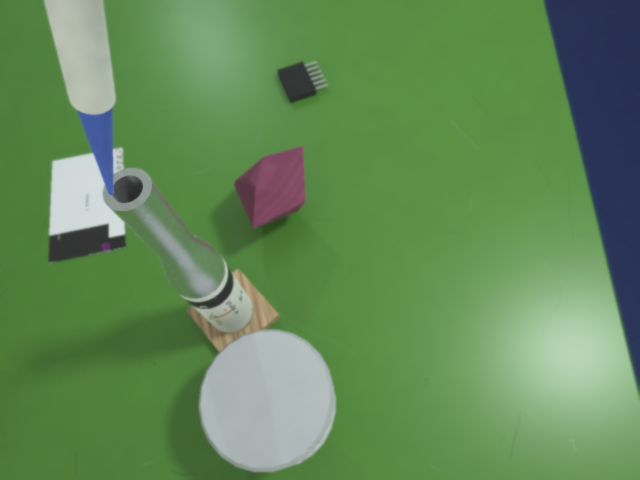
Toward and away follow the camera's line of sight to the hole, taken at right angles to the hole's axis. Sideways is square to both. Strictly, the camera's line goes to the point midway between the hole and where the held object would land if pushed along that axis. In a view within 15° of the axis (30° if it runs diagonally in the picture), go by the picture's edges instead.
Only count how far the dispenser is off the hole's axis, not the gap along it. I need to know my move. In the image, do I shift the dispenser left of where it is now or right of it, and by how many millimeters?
Right of it, 4.6 mm
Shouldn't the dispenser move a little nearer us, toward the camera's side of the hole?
No
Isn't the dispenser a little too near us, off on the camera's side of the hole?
Yes
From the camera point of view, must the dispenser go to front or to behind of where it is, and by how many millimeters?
To behind, 6.0 mm
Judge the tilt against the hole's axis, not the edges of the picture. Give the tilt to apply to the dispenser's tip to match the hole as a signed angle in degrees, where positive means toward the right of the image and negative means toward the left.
+15°
